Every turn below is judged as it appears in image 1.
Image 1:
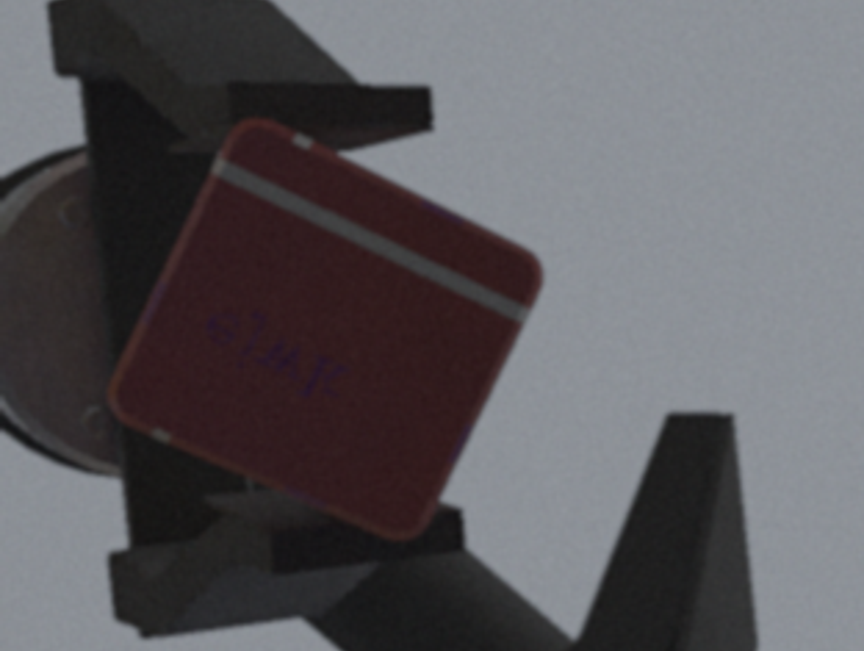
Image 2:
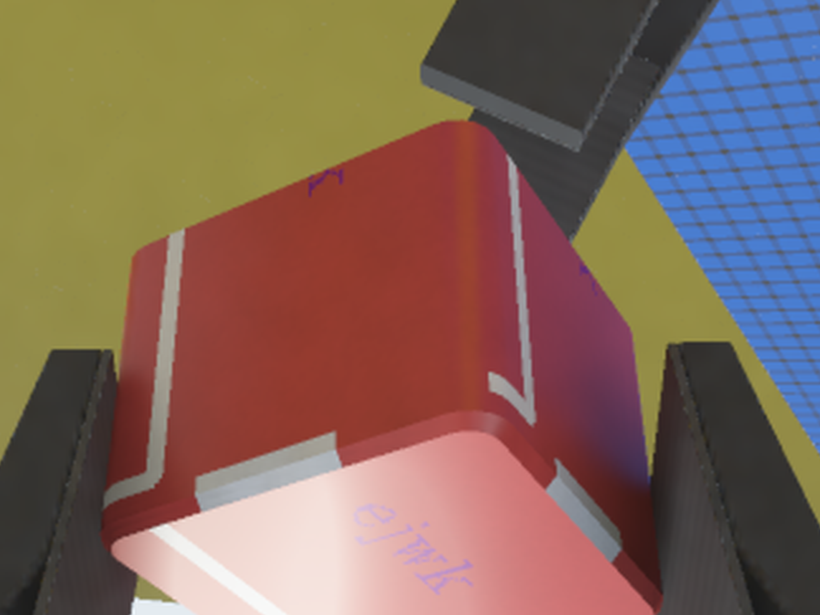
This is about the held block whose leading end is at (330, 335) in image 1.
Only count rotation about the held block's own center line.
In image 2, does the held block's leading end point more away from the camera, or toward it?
away
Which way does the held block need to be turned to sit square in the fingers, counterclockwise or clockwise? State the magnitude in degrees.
29° counterclockwise
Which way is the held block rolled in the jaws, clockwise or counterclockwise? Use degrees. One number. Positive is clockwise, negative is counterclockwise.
+29
